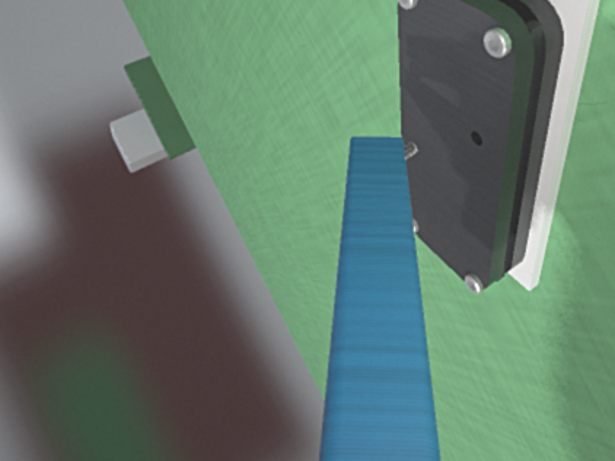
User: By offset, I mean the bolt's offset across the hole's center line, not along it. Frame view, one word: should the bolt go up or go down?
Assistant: down
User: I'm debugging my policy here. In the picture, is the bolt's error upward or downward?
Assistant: Upward
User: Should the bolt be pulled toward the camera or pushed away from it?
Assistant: pushed
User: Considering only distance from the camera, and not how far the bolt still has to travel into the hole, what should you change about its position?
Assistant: Move it farther from the camera
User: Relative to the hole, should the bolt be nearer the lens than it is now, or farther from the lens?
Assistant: Farther
